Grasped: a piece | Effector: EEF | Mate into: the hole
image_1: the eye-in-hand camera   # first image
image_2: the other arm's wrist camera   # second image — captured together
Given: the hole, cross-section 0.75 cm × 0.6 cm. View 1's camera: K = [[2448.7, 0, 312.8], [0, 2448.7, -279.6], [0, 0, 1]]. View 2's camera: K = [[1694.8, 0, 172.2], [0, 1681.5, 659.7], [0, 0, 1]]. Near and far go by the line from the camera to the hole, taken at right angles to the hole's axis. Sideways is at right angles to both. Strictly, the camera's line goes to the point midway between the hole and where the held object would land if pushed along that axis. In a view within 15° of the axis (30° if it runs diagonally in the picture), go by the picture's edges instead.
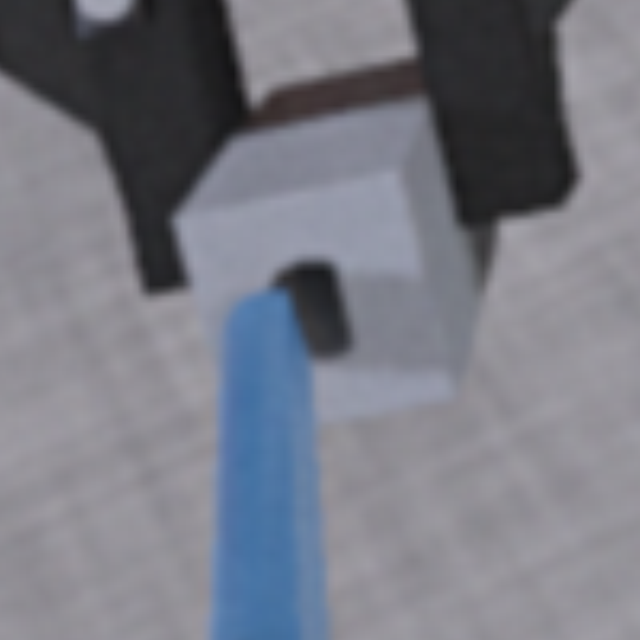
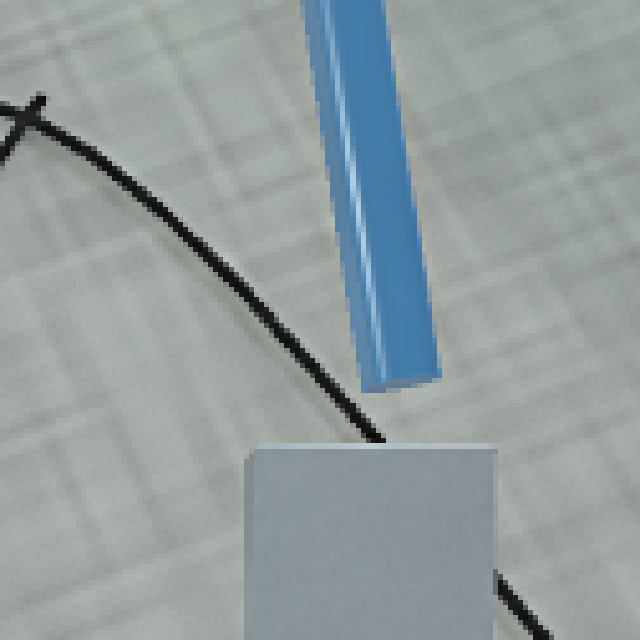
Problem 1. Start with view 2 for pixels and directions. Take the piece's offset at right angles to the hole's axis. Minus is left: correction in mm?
-2.4 mm
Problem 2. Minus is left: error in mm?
2.4 mm
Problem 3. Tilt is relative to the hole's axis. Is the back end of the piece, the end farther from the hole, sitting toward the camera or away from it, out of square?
Away from it
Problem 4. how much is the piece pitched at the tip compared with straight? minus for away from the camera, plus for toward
+2°
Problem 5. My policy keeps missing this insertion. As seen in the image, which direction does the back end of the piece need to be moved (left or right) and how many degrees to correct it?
Right, 9 degrees
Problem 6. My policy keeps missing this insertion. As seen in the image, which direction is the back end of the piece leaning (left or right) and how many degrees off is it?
Left, 9 degrees
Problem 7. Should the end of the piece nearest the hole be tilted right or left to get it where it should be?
left
